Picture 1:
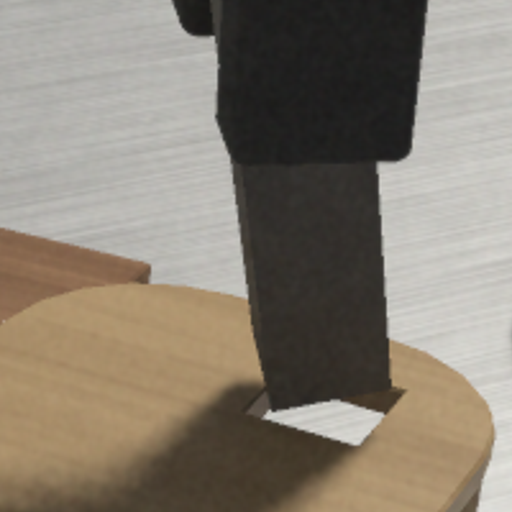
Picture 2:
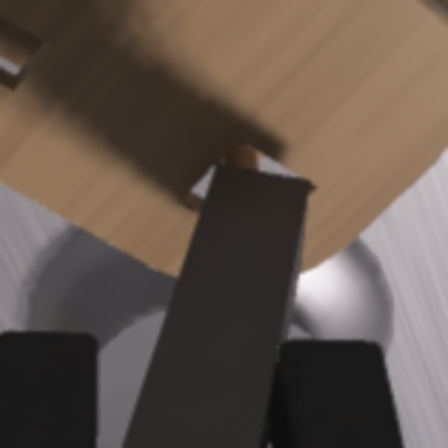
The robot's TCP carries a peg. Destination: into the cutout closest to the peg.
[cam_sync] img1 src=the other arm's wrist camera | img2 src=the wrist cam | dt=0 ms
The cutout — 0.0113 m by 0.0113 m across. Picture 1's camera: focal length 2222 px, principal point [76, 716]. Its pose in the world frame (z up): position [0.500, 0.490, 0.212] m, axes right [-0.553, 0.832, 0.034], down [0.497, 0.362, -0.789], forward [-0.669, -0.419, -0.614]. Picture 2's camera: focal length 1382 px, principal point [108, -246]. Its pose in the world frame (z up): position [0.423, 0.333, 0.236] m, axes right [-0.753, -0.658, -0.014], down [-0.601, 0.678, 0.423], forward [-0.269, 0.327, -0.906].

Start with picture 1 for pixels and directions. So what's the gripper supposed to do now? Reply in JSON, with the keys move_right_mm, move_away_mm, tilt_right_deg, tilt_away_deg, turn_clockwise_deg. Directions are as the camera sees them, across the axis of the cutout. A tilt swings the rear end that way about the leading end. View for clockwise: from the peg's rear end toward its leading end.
{"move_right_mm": 0.8, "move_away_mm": -0.8, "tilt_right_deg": 9, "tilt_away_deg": 16, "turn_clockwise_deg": 34}
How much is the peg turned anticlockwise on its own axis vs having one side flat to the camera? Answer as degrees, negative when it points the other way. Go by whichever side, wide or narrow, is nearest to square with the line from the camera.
+6
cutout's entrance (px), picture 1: [325, 400]
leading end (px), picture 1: [320, 359]
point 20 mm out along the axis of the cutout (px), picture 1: [348, 200]
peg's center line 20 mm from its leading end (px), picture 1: [304, 188]
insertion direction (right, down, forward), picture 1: [-0.03, 0.79, 0.61]
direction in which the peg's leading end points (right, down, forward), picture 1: [0.16, 0.60, 0.78]
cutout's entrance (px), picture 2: [247, 194]
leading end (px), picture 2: [258, 214]
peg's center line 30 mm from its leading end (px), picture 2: [217, 376]
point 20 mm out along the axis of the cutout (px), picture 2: [262, 329]
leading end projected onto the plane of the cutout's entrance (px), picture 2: [256, 190]
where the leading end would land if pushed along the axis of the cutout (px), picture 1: [316, 395]
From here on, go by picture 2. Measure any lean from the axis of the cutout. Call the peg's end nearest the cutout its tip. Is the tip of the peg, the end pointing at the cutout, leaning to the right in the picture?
Yes
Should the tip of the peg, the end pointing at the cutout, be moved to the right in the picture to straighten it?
No
